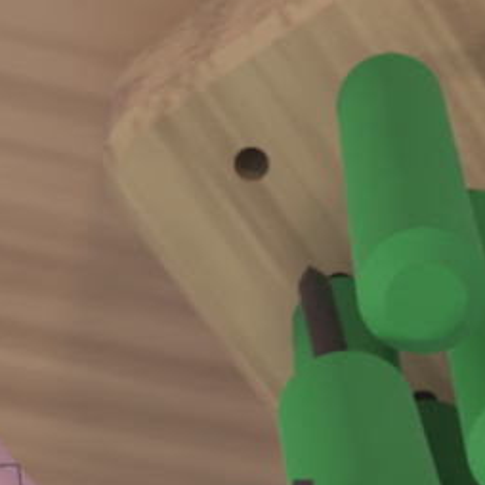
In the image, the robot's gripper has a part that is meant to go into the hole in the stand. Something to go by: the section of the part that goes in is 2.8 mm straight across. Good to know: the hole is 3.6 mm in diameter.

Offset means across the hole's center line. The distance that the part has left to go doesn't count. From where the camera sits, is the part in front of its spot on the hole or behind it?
in front
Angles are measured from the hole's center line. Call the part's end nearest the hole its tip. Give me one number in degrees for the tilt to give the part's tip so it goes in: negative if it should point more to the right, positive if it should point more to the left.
-4°
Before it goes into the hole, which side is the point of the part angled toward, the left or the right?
It's angled toward the left.
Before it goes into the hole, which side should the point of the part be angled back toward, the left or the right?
It should be angled back toward the right.
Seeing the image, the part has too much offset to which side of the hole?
The right
